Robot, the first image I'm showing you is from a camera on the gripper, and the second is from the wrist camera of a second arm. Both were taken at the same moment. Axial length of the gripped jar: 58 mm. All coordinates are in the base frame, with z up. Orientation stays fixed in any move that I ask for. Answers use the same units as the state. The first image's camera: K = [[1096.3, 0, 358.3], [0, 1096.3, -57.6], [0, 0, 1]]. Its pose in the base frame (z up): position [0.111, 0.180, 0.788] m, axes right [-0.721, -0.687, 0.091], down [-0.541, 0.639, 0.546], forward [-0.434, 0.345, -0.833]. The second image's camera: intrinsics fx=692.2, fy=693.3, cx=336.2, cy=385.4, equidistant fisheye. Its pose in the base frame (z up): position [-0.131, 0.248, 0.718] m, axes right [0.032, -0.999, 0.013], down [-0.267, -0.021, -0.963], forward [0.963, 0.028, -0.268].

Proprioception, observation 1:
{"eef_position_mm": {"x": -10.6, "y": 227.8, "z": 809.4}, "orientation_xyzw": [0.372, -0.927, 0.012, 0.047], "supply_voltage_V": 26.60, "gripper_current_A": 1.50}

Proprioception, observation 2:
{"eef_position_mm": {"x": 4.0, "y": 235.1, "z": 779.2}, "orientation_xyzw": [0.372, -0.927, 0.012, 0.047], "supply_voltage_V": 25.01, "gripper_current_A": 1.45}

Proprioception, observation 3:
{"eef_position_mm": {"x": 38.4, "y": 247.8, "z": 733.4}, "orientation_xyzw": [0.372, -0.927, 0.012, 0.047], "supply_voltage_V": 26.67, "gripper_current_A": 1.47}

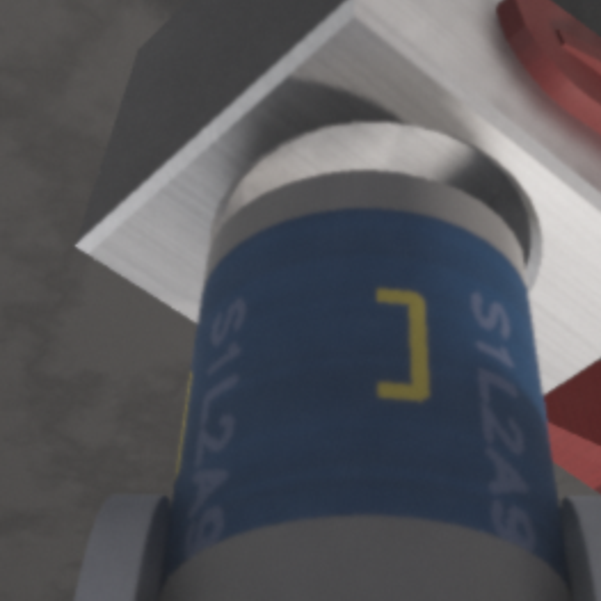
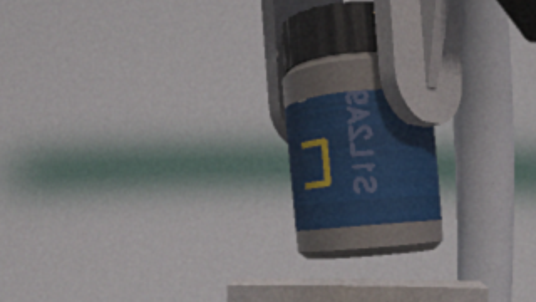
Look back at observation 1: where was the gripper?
{"x": -10.6, "y": 227.8, "z": 809.4}
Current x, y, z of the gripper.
{"x": 38.4, "y": 247.8, "z": 733.4}
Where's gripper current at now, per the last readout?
1.47 A
